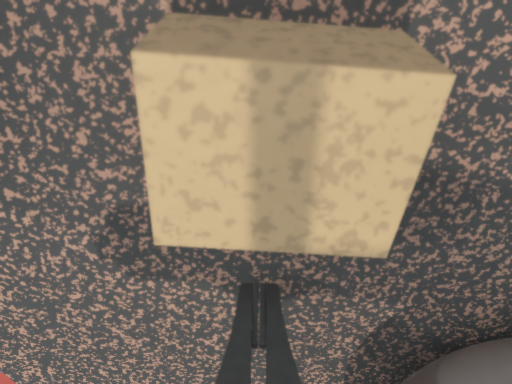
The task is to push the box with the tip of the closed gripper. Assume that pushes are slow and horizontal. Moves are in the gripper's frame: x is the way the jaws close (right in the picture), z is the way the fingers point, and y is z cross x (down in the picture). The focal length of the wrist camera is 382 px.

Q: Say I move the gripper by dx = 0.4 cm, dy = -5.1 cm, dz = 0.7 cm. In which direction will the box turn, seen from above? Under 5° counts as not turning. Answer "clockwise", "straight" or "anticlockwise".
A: straight

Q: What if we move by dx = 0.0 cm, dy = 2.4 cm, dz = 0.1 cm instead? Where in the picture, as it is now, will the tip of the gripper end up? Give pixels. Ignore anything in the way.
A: (258, 316)
